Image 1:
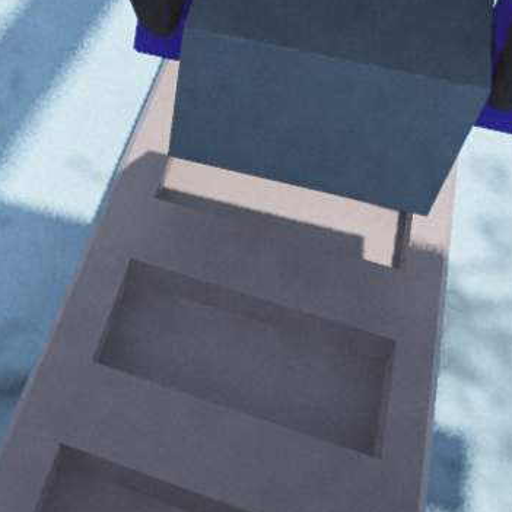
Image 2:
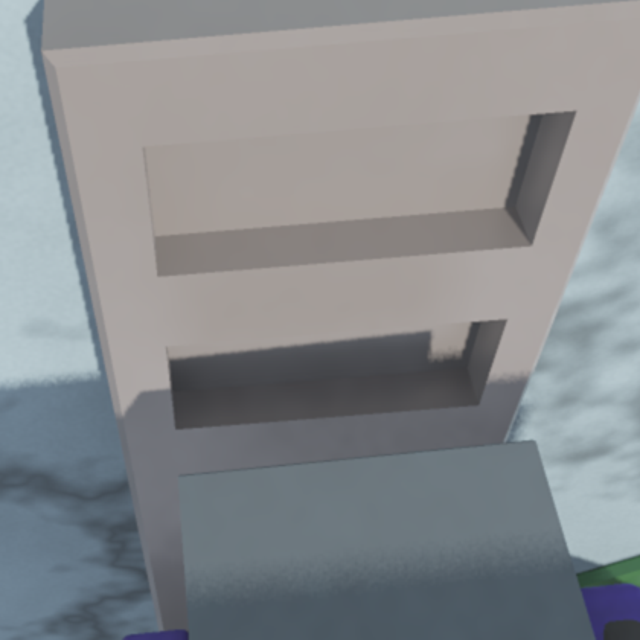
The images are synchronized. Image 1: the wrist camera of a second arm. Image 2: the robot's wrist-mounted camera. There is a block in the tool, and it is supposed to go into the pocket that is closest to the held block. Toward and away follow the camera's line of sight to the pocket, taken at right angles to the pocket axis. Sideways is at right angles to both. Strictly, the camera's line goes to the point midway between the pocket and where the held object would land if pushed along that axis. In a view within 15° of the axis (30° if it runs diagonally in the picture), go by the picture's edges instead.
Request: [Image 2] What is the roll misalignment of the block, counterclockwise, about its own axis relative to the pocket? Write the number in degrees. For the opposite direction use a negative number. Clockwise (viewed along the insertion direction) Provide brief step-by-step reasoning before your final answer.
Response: Across its leading end, its midline runs from [185, 499] to [519, 466]
Matched to the pocket, that would run from [184, 496] to [517, 469]
So it's rolled about 3° counterclockwise
So: 3

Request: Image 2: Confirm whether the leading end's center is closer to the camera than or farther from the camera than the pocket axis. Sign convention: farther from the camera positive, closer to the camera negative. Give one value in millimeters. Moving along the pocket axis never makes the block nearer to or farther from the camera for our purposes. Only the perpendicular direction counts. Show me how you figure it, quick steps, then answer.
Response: Image 2: leading end at [350, 483], pocket at [331, 377]
Image 1: leading end at [301, 140], pocket at [286, 190]
Let g be the gap along the axis, d the offset away from image 2's camera, and s the offset to the right in image 2
s ≈ -0.2 mm
In image 2 it looks 10.9 mm out along the axis: 0.86 g + 0.51 d = 10.9
In image 1 it looks 7.3 mm out along the axis: 0.69 g - 0.71 d + 0.13 s = 7.3
Solving: g = 11.9 mm, d = 1.3 mm
So: 1.3

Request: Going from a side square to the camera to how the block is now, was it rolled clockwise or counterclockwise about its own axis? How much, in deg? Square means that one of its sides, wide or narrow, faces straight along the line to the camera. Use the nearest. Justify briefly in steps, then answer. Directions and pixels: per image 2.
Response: Across its leading end, its midline runs from [185, 499] to [519, 466]
Square to the camera, that would run from [187, 504] to [521, 461]
So it's rolled about 6° clockwise
So: 6 degrees clockwise

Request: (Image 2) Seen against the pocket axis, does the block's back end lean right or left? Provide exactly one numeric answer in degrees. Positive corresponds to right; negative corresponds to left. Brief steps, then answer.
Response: Leading end at [350, 483]
10 mm back along its center line: [368, 584]
If it were straight, that would be at [370, 580]
The difference has a component of 2.2 px left
At about 10.37 px/mm, that's 2.2 / 10.37 = 0.2 mm
Its back end leans asin(0.2 / 10) = 1° that way, so its leading end points right
So: -1

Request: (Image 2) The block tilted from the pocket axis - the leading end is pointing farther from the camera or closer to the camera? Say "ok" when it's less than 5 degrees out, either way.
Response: Closer

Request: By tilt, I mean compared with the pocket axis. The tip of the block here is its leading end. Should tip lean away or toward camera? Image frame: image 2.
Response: away
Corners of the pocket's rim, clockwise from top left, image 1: [183, 120], [417, 182], [405, 271], [154, 197]
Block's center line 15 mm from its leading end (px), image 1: [322, 71]
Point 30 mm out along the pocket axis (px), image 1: [331, 36]
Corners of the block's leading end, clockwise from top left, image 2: [177, 474], [535, 438], [505, 491], [192, 521]
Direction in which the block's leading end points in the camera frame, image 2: [-0.06, -0.81, 0.59]
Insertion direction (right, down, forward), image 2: [-0.05, -0.72, 0.69]
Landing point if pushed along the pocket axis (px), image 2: [331, 383]
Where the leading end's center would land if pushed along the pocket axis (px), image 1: [285, 196]
